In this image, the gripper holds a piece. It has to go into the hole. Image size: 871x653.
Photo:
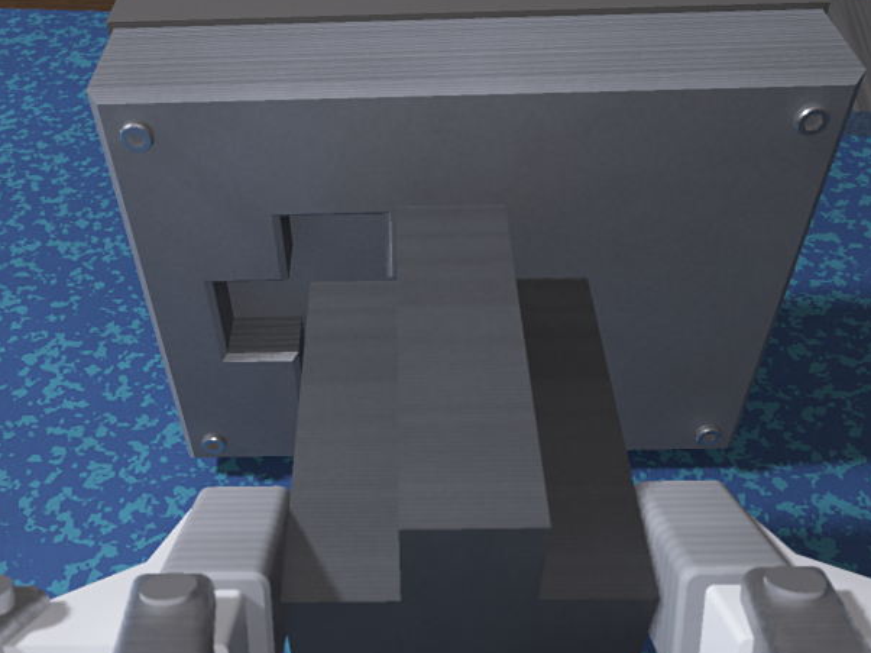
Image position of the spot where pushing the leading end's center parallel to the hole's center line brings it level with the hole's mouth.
(443, 257)

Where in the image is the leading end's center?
(447, 317)

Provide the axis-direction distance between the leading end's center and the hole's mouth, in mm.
13.2

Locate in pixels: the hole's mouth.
(340, 320)

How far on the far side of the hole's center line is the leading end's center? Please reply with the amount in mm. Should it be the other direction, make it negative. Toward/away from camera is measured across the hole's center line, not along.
-12.1

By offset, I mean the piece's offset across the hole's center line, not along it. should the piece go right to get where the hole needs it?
no

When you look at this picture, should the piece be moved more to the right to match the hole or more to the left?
left

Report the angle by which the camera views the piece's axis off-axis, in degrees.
41

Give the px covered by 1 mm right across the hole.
6.6

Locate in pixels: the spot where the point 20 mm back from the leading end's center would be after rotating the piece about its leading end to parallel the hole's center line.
(454, 429)

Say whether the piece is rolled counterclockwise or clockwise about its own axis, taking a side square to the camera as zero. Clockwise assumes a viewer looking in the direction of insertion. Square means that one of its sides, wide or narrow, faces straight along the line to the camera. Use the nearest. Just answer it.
clockwise
